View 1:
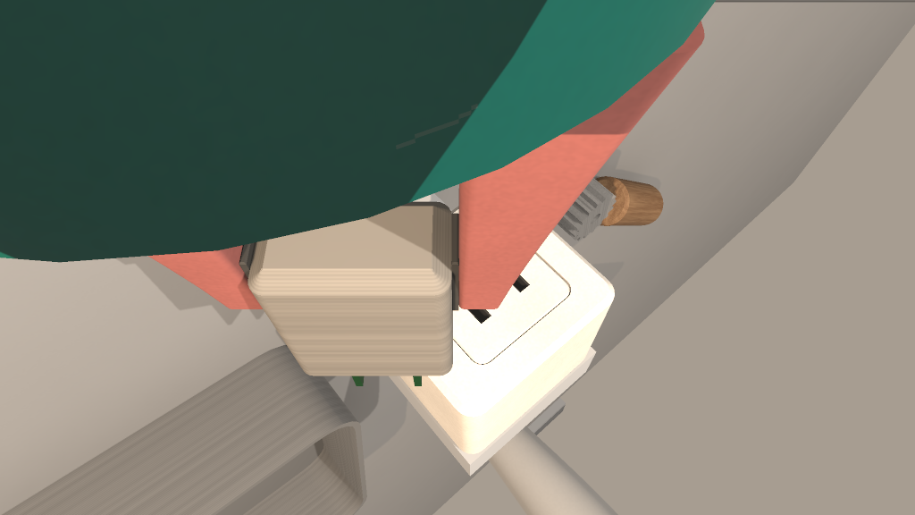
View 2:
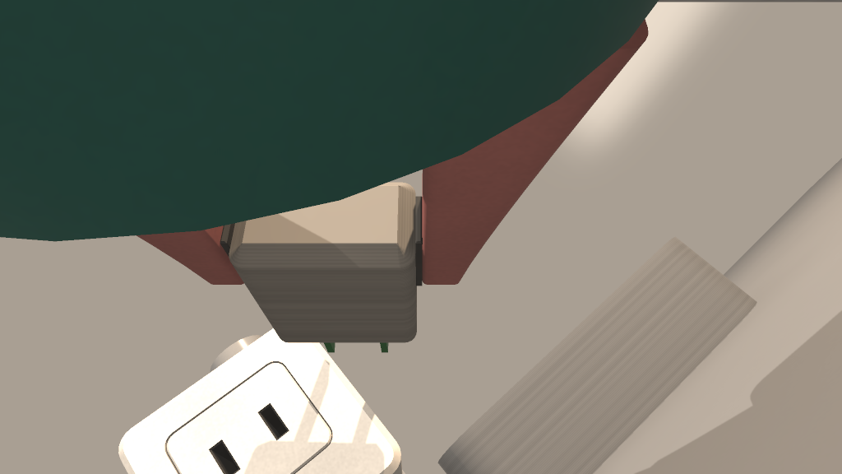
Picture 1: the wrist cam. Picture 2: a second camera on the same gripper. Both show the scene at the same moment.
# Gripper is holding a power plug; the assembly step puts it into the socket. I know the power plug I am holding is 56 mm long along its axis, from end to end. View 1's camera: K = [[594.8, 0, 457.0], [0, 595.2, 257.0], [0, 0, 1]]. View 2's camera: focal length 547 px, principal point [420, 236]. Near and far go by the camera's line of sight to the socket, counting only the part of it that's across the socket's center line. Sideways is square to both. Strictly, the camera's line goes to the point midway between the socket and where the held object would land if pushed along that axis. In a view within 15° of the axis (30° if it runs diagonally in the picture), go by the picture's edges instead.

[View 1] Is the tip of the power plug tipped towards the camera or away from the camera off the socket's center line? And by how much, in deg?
Towards, 1°

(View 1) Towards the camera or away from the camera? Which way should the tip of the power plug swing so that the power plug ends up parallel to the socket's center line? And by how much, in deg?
Away, 1°

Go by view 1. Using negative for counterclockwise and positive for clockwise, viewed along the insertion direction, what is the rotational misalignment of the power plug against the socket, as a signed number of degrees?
+40°

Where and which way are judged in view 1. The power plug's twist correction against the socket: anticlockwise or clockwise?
The twist correction is anticlockwise.

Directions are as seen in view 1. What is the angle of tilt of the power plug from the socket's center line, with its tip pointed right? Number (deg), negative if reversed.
-1

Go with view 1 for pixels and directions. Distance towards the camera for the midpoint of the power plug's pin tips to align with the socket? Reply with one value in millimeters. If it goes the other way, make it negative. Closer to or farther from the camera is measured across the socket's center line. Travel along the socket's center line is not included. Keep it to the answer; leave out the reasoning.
-19

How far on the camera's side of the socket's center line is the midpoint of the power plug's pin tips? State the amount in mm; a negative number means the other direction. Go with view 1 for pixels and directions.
19
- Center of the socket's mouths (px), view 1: [494, 292]
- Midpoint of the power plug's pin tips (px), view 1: [389, 372]
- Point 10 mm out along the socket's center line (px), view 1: [496, 273]
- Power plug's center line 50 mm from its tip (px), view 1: [356, 258]
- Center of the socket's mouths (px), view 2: [249, 440]
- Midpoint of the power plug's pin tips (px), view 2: [359, 340]
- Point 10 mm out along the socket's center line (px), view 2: [237, 430]
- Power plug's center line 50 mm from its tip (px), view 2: [328, 234]
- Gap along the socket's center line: 5 mm
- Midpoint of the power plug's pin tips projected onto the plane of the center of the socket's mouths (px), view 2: [360, 347]
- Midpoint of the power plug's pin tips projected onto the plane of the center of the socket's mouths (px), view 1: [392, 380]

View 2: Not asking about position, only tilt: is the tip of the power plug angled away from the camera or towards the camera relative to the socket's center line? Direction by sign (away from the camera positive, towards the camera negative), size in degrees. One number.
0

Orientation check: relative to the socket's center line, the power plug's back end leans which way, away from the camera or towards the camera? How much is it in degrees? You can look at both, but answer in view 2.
0°
